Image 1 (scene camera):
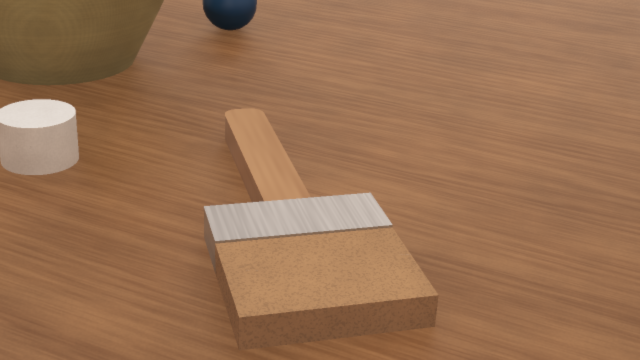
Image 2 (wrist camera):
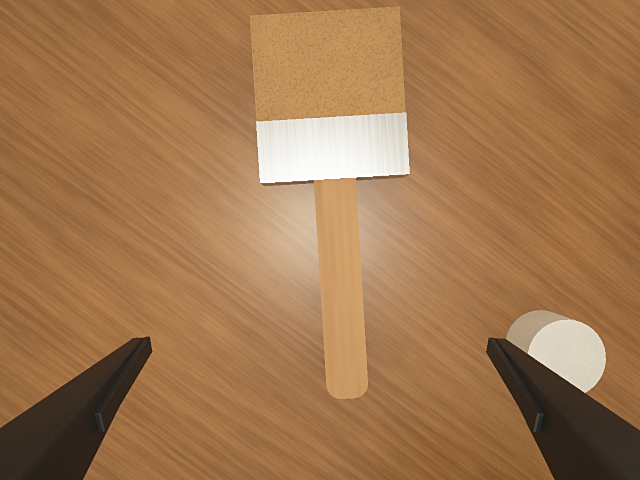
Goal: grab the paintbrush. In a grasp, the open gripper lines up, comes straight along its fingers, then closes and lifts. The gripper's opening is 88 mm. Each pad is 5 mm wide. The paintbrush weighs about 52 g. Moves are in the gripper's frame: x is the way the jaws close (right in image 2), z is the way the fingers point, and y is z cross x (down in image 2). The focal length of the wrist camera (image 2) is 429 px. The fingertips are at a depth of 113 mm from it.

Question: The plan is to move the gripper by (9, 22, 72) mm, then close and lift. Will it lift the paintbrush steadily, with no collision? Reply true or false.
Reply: true

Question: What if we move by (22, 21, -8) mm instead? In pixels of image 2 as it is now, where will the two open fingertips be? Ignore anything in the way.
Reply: (237, 428) and (571, 428)
